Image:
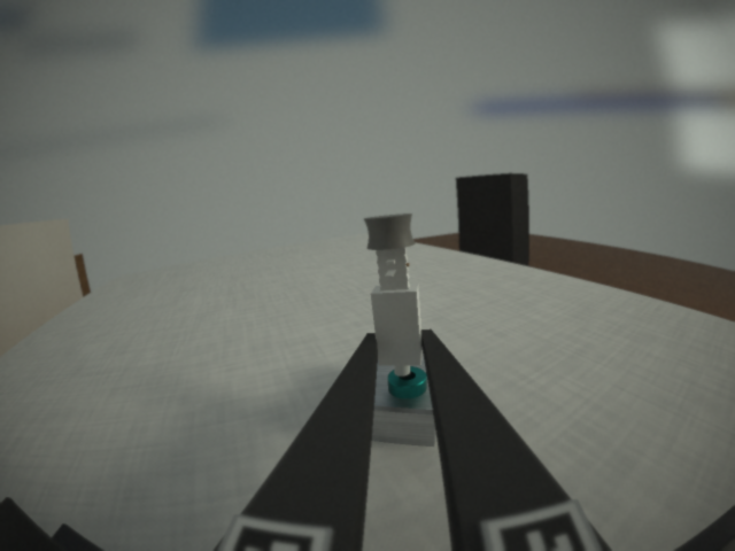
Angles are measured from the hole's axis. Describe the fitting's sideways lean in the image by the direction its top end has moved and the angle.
Left, 1.5°
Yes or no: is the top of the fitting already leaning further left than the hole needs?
yes
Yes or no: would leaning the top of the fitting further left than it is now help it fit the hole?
no
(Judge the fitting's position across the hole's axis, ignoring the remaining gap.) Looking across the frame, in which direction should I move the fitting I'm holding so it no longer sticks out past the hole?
To the right.
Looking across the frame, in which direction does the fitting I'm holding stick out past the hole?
To the left.
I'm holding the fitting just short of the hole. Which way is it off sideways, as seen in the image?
Left.
